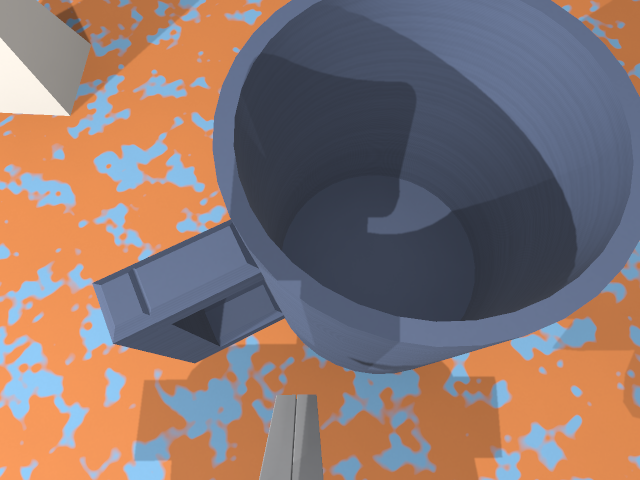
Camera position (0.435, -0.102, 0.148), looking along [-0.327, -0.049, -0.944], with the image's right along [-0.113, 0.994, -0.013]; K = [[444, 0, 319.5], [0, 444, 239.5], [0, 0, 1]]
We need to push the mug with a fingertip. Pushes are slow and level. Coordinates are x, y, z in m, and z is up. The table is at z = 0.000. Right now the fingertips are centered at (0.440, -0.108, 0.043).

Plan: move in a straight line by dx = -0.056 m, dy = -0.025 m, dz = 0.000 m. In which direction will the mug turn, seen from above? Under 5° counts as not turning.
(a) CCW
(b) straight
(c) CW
c

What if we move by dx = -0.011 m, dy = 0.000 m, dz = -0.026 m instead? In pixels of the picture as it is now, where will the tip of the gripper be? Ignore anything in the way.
(308, 370)

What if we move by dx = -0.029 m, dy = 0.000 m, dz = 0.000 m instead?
(311, 290)

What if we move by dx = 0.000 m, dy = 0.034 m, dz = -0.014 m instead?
(437, 432)
